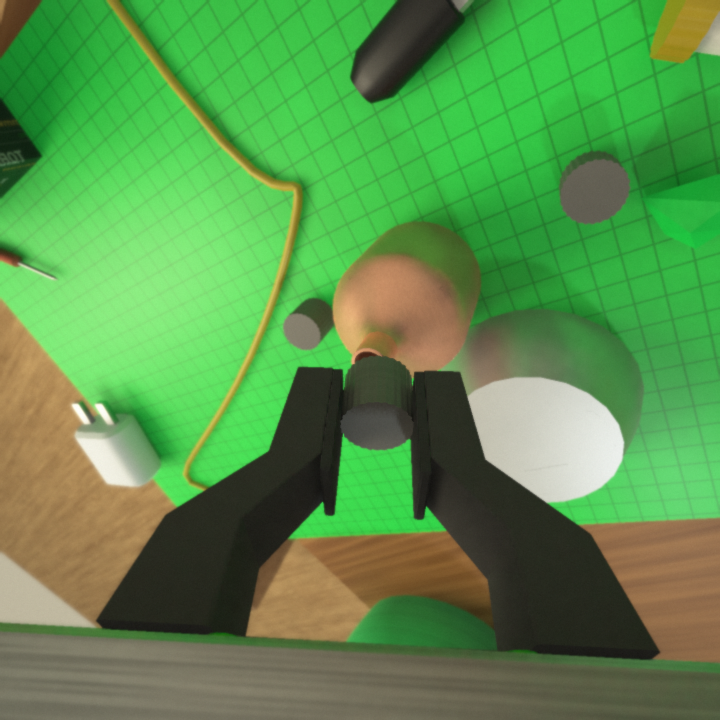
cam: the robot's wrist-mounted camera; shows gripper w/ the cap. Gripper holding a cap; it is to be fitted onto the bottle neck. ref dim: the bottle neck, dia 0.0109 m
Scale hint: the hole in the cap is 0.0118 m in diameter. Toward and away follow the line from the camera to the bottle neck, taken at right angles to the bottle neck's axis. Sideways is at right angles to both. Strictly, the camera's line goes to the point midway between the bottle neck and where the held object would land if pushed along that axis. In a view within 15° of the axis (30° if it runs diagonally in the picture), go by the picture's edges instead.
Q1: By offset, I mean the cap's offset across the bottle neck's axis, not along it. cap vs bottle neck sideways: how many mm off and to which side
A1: 4.2 mm, right
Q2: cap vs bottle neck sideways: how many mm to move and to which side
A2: 4.2 mm, left
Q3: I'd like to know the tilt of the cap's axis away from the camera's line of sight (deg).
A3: 43.7
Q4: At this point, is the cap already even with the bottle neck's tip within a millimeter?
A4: no
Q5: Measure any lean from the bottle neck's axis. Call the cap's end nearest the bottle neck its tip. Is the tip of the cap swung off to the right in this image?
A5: No.
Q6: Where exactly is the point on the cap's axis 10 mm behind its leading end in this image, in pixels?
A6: (377, 409)
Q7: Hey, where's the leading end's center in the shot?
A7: (378, 380)
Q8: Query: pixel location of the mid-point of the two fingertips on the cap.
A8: (377, 394)
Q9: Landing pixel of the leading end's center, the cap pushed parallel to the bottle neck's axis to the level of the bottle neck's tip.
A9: (386, 365)
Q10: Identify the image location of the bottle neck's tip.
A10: (369, 365)
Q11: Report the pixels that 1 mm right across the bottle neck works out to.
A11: 3.6
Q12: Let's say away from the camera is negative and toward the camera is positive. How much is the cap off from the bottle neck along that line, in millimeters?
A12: +3.0 mm
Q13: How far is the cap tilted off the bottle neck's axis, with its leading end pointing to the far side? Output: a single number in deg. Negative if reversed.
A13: -0.7
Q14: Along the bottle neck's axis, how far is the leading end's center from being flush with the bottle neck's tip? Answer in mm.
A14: 7.7 mm
